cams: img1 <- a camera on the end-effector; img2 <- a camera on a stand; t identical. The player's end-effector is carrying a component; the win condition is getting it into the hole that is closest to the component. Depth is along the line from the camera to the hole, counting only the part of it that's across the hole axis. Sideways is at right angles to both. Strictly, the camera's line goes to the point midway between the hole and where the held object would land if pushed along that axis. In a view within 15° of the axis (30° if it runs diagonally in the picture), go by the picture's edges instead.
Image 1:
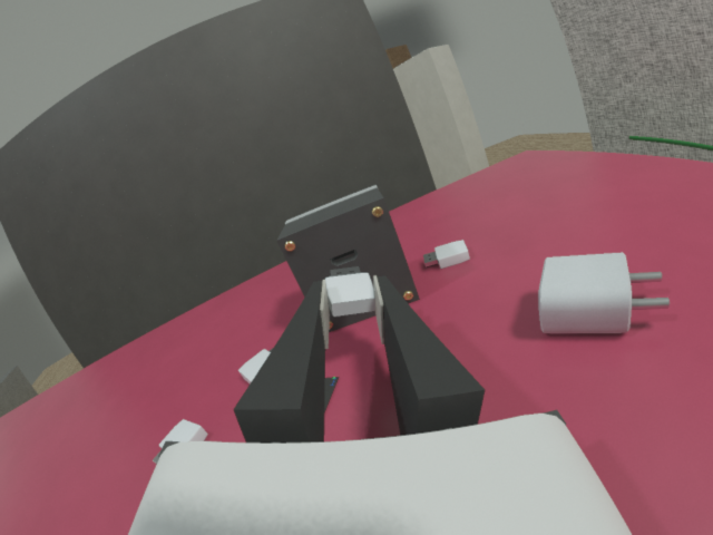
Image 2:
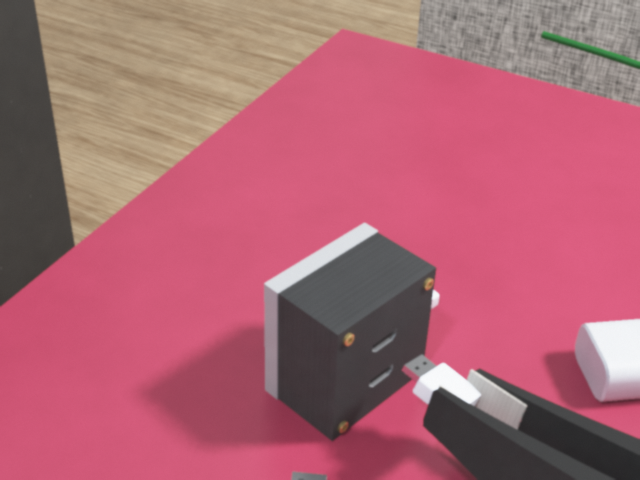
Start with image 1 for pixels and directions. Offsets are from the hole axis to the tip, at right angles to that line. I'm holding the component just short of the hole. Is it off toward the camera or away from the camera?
It's off away from the camera.

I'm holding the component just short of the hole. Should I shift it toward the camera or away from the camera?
I should shift it toward the camera.

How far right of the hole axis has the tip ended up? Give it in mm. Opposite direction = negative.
0

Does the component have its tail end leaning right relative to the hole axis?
Yes

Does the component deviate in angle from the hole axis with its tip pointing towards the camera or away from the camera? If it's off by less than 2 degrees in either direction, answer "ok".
Towards

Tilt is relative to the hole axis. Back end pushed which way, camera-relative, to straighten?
Toward the camera.

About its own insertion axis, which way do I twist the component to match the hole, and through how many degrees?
Counterclockwise, through 18 degrees.
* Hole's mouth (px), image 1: [344, 258]
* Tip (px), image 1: [344, 271]
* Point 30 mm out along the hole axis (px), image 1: [345, 281]
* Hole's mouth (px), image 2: [384, 341]
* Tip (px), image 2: [410, 363]
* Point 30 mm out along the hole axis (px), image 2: [440, 379]
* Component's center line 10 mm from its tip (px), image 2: [429, 378]
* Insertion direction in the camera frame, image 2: [-0.71, -0.45, 0.54]
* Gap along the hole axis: 15 mm
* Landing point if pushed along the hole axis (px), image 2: [383, 344]
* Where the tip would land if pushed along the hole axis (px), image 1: [344, 260]

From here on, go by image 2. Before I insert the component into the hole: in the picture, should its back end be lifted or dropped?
Lifted

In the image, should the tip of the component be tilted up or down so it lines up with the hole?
down
